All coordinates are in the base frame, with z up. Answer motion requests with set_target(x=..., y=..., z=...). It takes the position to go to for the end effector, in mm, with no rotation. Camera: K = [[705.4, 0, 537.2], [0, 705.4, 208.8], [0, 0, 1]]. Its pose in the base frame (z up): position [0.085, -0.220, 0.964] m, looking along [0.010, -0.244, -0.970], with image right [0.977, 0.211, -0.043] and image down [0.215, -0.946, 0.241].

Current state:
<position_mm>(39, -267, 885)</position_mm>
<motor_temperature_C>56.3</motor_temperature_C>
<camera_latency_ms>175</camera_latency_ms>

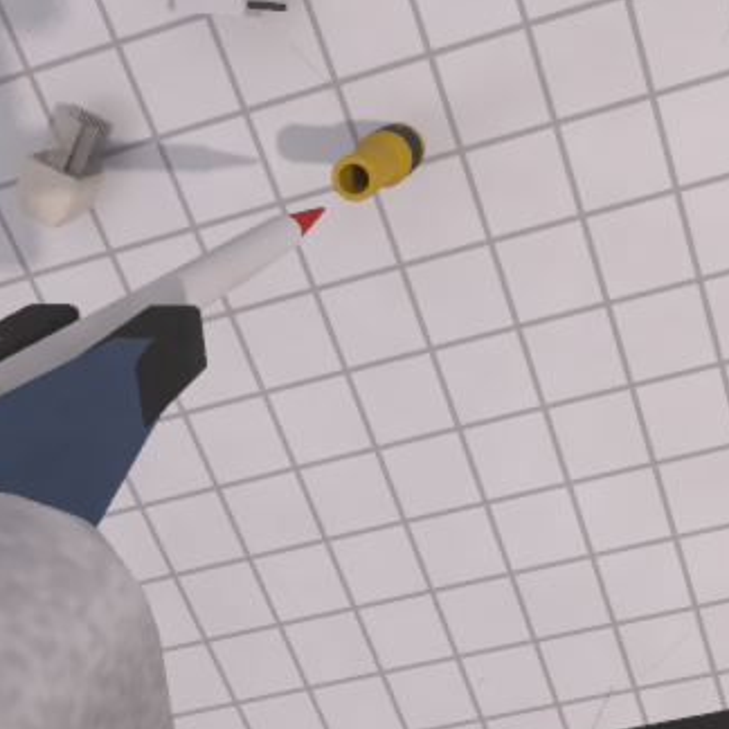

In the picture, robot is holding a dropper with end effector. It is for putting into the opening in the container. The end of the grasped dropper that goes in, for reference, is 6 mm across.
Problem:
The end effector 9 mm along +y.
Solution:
set_target(x=39, y=-258, z=885)
